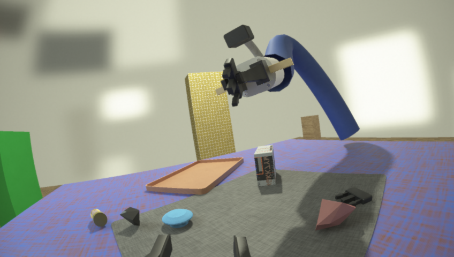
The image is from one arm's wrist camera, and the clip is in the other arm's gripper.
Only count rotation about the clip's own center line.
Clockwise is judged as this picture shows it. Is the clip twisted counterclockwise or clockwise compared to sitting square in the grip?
clockwise
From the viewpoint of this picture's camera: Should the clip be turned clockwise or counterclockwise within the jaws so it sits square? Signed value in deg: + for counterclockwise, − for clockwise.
15
